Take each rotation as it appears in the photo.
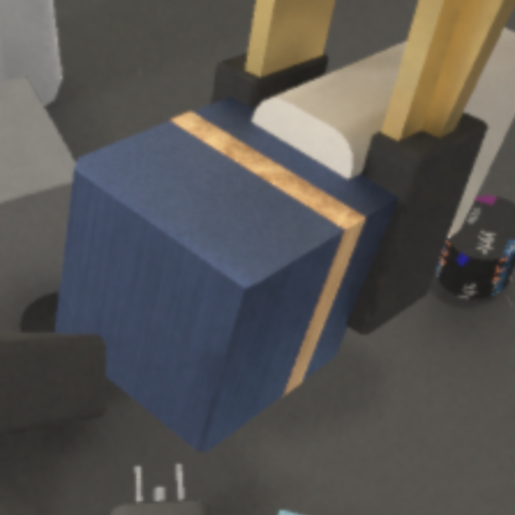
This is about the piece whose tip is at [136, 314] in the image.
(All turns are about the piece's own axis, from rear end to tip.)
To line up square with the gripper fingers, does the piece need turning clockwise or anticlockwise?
Anticlockwise
